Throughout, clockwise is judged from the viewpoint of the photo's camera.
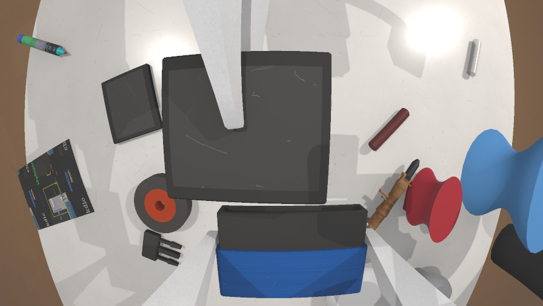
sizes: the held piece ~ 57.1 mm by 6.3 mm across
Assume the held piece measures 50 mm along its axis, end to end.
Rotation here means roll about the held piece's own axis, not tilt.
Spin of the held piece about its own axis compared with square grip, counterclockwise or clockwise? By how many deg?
counterclockwise, 16°

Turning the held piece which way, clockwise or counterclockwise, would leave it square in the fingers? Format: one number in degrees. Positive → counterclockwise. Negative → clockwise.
-16
